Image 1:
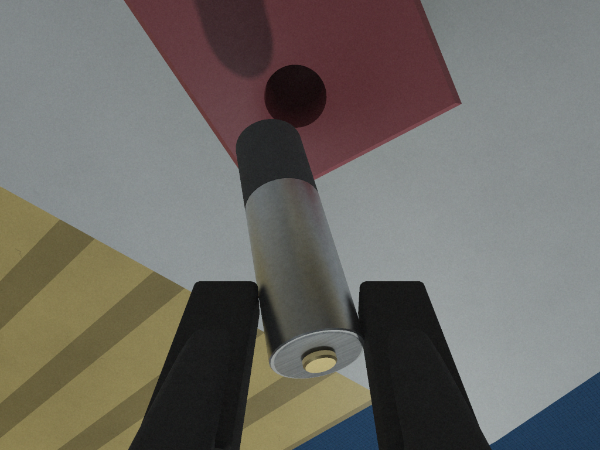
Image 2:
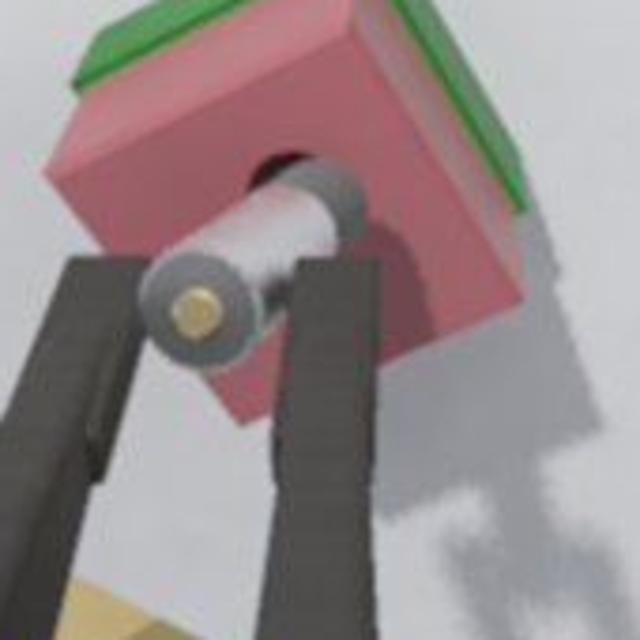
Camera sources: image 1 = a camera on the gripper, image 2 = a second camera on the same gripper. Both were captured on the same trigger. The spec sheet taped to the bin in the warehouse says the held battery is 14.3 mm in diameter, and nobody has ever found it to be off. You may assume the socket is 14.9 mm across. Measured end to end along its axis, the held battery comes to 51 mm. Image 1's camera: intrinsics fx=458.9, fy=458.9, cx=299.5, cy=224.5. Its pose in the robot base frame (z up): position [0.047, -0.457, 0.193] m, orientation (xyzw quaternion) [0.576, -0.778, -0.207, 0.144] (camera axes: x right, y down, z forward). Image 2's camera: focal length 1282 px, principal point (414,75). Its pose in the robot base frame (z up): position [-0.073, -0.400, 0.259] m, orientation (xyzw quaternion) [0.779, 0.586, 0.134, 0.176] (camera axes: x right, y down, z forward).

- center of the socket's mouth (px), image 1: (295,97)
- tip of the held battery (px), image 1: (268,146)
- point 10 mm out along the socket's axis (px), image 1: (294,108)
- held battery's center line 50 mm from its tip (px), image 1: (318,357)
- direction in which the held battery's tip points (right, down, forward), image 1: [-0.19, -0.72, 0.67]
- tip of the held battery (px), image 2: (321,206)
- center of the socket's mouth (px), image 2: (294,191)
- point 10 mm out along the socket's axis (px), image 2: (288,225)
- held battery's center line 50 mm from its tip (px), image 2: (198,310)
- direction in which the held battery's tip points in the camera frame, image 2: [0.19, -0.12, 0.97]
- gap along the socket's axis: 15.4 mm
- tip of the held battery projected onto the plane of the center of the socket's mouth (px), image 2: (327,155)
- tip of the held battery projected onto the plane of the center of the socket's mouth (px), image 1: (273,125)
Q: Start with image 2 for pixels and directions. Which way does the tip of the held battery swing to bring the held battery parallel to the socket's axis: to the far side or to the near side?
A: near side
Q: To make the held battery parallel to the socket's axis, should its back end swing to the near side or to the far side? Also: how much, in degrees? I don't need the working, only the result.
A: far side, 16.4°
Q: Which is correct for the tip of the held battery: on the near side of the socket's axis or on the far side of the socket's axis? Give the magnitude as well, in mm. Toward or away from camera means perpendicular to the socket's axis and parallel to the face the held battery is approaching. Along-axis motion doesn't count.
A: near side, 7.5 mm
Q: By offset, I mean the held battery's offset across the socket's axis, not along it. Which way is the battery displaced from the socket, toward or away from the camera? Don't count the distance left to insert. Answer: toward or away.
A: toward
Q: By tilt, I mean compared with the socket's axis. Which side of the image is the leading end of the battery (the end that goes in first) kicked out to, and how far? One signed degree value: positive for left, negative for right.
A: -14.0°
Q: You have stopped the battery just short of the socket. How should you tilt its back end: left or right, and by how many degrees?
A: Right, 14.0°
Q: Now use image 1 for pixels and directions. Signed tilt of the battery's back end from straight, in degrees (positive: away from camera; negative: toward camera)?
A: +15.8°
